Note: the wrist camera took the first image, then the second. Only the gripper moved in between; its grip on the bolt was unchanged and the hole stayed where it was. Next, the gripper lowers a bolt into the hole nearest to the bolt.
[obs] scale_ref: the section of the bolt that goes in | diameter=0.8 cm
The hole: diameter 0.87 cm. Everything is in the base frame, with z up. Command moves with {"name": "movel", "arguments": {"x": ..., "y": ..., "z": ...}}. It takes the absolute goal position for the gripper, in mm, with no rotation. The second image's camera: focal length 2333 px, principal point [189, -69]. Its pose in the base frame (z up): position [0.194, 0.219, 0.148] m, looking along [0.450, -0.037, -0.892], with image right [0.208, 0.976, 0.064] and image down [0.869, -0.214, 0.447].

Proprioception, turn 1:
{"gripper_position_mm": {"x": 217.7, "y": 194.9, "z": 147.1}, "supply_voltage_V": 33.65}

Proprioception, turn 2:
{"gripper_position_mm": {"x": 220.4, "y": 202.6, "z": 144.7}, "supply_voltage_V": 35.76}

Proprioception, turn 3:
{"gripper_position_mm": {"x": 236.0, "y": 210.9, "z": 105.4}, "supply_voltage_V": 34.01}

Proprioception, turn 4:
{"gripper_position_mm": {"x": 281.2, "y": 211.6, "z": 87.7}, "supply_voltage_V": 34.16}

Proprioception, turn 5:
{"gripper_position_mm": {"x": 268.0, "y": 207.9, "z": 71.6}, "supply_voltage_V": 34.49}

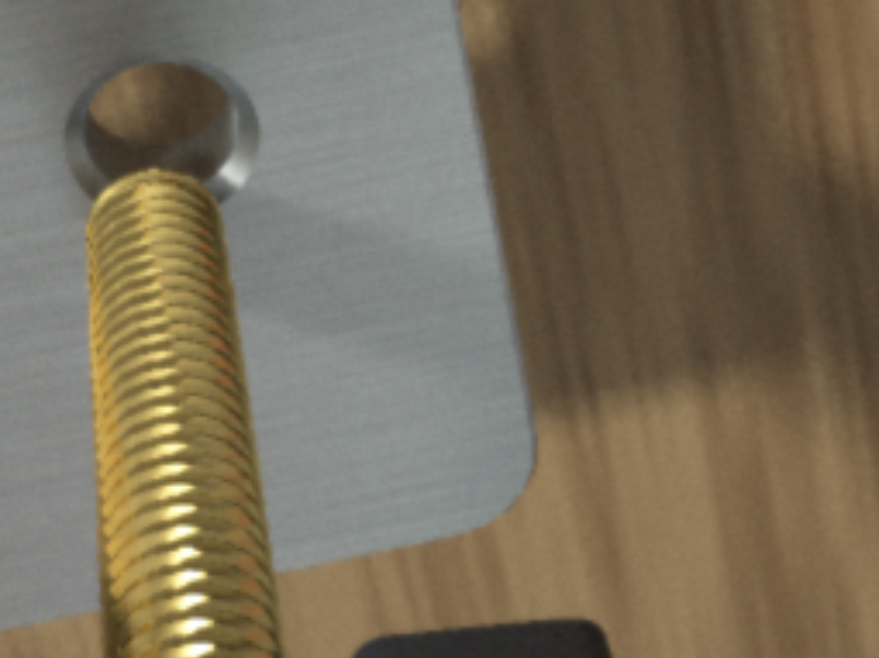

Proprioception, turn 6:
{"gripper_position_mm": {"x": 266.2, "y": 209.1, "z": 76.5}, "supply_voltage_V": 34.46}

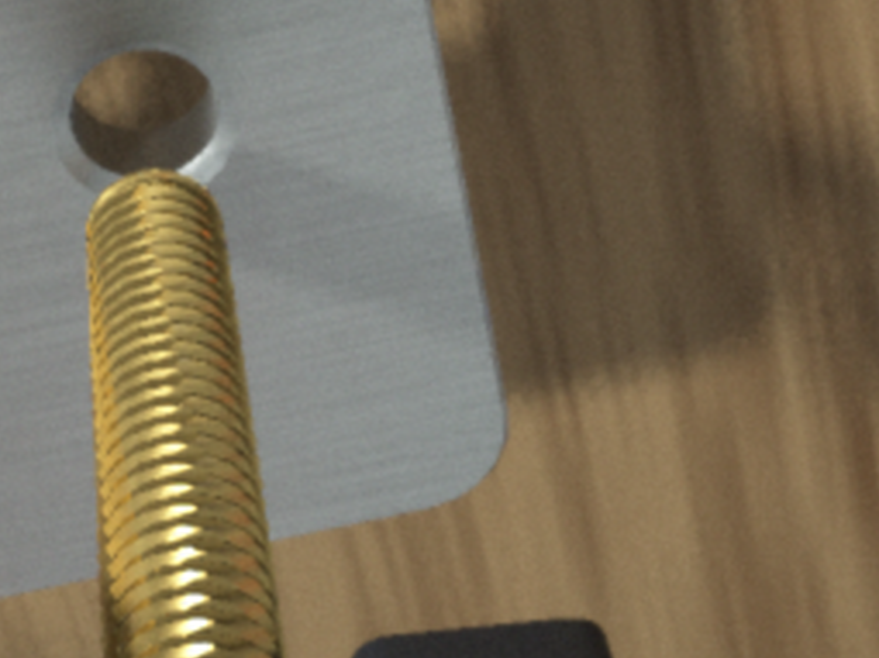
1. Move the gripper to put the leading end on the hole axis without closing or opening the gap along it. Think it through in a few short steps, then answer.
Now at {"x": 266.2, "y": 209.1, "z": 76.5}
Move by {"x": -3.5, "y": 0.5, "z": 0.0}
x: 266.2 - 3.5 = 262.7
y: 209.1 + 0.5 = 209.6
z: 76.5 + 0.0 = 76.5
Final answer: {"name": "movel", "arguments": {"x": 262.7, "y": 209.6, "z": 76.5}}

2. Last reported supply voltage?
34.46 V
